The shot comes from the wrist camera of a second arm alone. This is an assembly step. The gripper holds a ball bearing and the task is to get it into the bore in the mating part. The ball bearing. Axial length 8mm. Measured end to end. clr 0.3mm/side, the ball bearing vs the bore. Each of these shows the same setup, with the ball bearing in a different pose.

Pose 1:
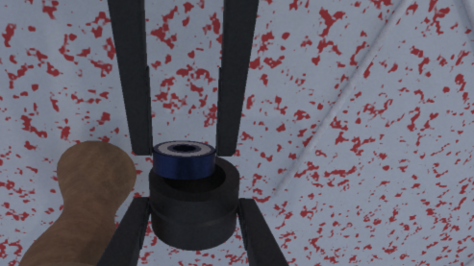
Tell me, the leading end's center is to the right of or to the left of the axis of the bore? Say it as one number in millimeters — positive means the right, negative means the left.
-4
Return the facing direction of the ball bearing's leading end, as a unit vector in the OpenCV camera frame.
[-0.04, 0.95, 0.31]

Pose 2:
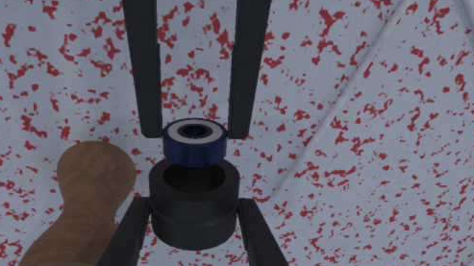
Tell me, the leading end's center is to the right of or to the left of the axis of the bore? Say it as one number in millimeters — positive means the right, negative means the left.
0
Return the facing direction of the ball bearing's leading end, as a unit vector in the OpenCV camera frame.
[-0.02, 0.86, 0.52]

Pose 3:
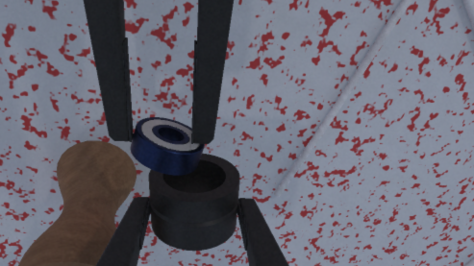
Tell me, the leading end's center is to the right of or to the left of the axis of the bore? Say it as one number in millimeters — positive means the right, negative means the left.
-10
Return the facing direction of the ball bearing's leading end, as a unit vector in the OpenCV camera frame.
[-0.31, 0.82, 0.49]

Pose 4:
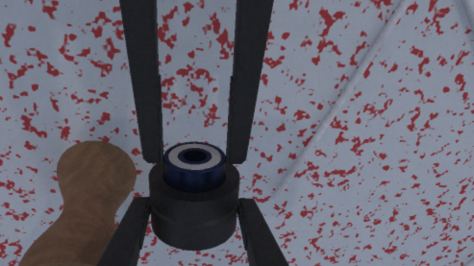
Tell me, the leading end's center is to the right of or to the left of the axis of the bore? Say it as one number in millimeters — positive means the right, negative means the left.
0
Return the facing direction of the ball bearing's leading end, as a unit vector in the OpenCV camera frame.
[-0.02, 0.86, 0.52]

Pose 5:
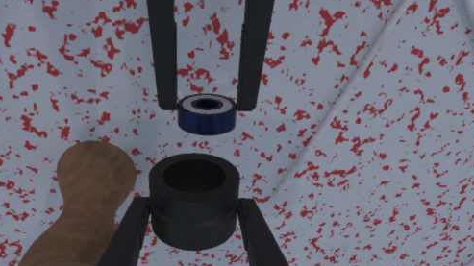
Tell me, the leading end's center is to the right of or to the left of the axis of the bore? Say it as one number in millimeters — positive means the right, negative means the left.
4
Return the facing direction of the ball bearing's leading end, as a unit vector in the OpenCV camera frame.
[-0.02, 0.86, 0.52]

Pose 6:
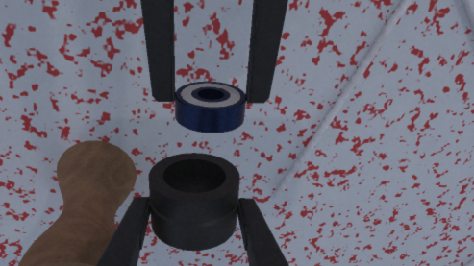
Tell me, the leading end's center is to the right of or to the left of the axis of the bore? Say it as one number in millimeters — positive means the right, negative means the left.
5
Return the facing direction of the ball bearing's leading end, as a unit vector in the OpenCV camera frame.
[-0.04, 0.84, 0.55]
